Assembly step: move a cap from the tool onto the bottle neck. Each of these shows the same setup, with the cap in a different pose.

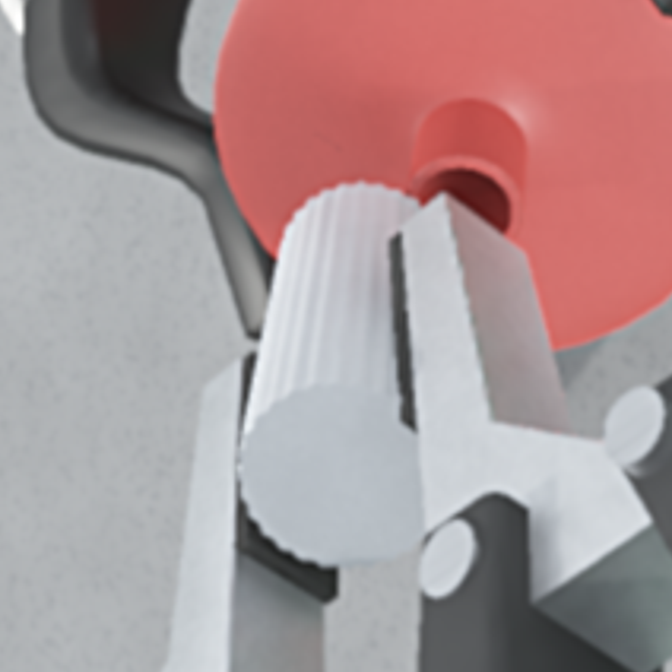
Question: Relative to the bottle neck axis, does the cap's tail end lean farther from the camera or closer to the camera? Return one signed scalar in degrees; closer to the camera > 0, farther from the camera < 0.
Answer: 5
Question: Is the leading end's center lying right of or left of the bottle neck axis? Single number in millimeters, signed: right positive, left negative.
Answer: -7.9
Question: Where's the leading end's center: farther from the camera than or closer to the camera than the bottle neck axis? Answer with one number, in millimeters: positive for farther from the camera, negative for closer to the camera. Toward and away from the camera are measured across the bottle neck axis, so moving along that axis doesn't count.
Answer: 6.6
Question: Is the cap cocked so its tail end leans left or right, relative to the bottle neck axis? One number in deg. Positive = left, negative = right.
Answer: -3
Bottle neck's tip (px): (463, 209)

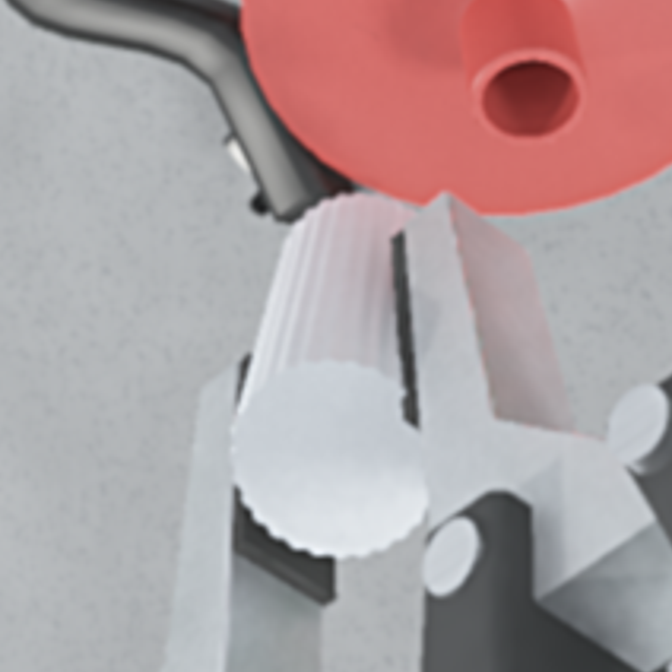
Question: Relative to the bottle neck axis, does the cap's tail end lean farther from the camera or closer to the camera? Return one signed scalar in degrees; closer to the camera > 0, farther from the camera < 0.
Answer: 19
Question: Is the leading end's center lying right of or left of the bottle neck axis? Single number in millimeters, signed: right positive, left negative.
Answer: -16.5
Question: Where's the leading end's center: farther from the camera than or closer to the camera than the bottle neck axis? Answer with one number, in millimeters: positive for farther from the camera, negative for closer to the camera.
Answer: 14.8
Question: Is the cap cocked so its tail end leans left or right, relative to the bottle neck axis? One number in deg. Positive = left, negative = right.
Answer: 4
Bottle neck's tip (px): (530, 99)

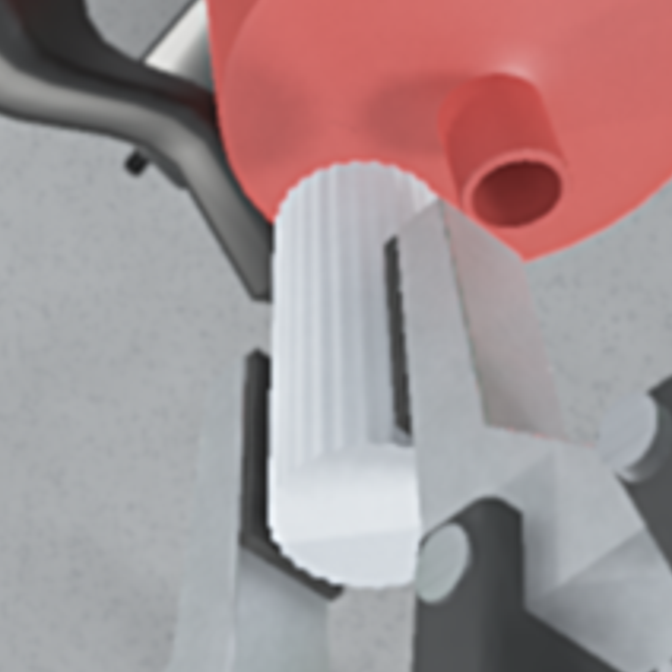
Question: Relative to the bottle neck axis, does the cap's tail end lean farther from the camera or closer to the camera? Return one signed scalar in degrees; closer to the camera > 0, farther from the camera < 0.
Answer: 6
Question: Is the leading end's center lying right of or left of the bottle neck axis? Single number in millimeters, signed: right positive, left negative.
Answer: -14.5
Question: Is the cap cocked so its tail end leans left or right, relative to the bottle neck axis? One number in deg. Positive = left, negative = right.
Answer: 6
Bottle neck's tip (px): (516, 194)

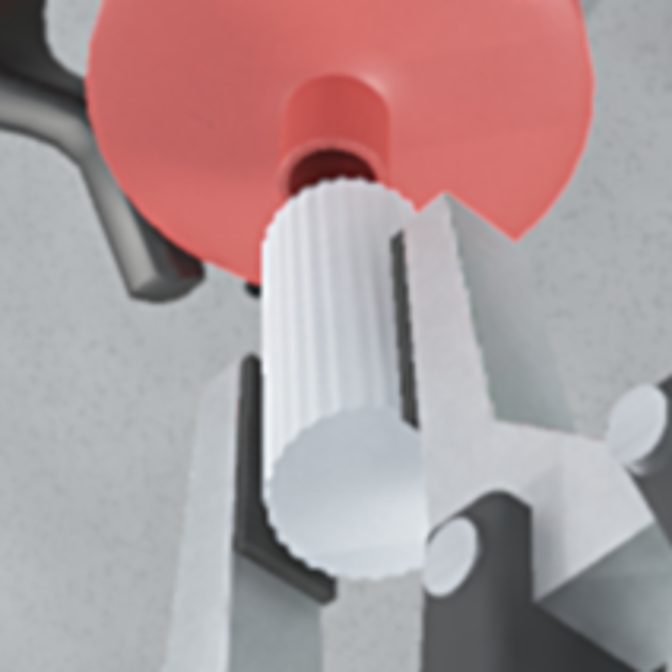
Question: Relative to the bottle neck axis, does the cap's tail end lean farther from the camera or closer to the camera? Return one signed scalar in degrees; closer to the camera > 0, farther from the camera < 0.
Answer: 7
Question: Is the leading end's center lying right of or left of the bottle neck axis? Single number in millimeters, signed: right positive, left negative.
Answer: 1.6
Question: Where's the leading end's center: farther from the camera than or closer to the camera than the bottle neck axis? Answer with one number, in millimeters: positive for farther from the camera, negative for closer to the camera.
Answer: 1.6
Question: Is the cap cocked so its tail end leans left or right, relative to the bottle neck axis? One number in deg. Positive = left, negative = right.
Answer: -5
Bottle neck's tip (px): (333, 185)

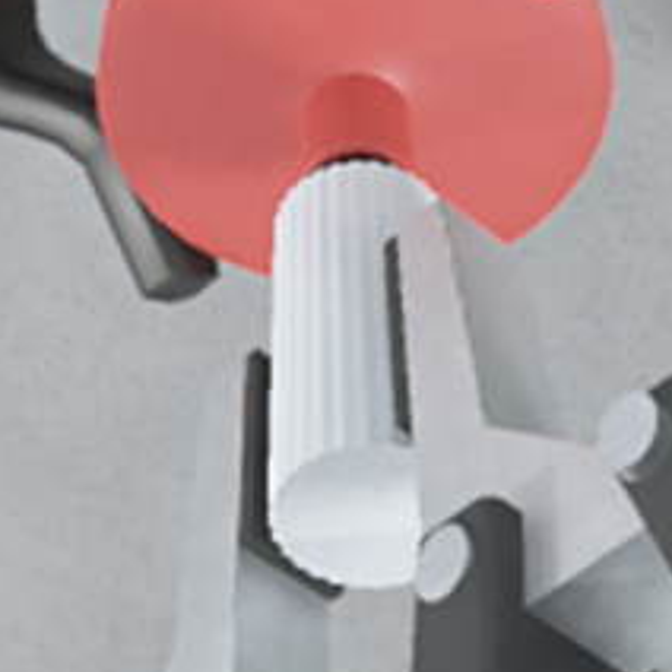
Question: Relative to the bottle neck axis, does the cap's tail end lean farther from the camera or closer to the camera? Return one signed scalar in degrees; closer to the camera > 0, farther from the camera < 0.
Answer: 0
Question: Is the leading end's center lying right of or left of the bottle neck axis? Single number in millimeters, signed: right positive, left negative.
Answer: 0.0
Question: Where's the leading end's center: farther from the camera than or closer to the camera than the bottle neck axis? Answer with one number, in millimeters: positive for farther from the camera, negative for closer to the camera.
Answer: 0.0
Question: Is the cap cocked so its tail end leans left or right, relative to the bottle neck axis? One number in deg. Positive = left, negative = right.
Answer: 0
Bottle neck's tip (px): (358, 189)

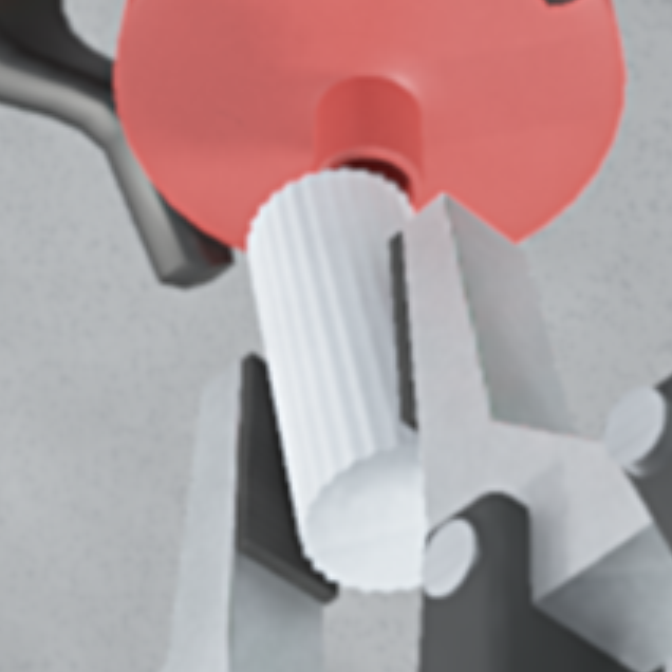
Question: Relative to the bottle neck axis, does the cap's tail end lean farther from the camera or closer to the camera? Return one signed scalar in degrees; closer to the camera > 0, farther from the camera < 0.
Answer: 3
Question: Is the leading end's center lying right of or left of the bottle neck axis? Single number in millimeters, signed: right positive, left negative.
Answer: -3.3
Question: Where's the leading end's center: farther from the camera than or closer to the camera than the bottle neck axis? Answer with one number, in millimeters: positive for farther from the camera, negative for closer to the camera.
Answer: -1.2
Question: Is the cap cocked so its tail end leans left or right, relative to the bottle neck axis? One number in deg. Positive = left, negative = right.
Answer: -11
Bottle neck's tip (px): (368, 192)

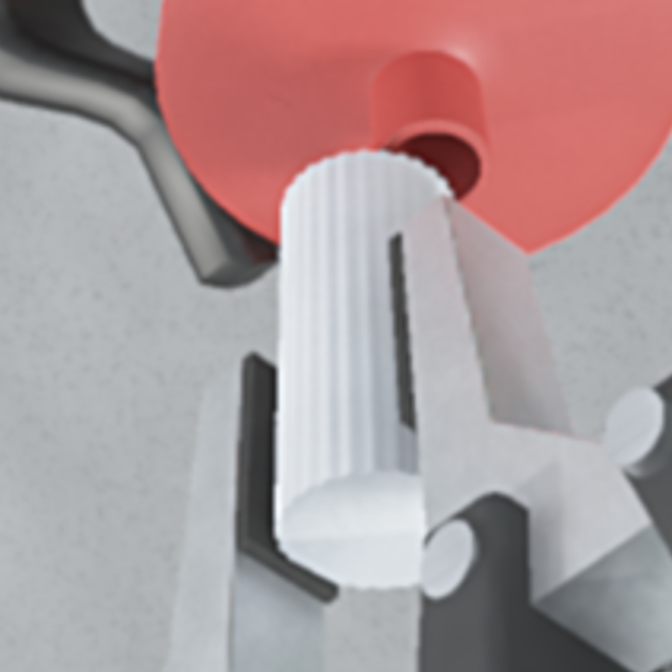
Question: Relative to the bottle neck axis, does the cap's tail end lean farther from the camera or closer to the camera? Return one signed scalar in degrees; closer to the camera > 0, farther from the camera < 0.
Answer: -7
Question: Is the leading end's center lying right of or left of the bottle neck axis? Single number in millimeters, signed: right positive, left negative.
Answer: -6.1
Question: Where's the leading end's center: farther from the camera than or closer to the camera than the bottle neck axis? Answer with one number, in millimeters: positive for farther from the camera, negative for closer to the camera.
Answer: 2.8
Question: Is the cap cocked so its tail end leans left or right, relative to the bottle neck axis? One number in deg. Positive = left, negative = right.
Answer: 1
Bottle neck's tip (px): (433, 169)

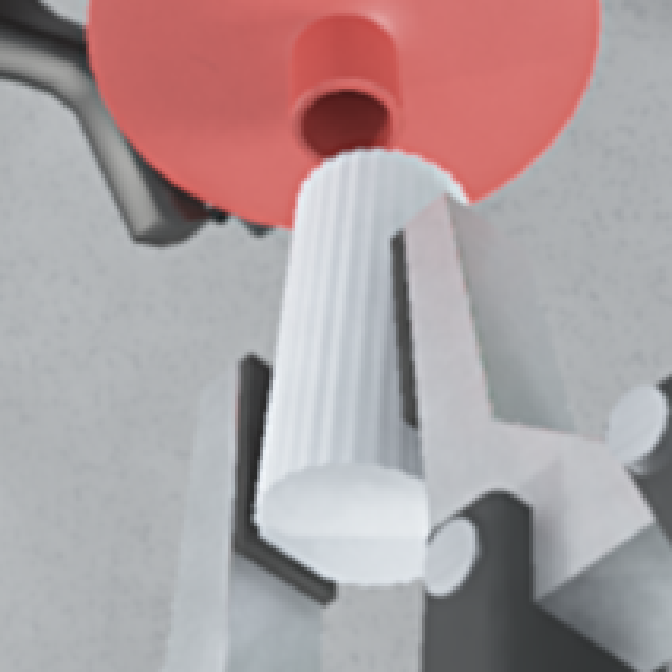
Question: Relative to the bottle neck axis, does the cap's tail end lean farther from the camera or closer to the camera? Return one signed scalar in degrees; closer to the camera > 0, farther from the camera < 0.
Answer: -6
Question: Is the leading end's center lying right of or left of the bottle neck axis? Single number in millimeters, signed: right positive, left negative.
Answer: 3.0
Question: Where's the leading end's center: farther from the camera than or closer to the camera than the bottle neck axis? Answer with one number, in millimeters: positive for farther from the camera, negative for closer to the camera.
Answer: 2.6
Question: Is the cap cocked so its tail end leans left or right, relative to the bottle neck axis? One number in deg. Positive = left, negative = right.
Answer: 6
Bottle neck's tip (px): (346, 126)
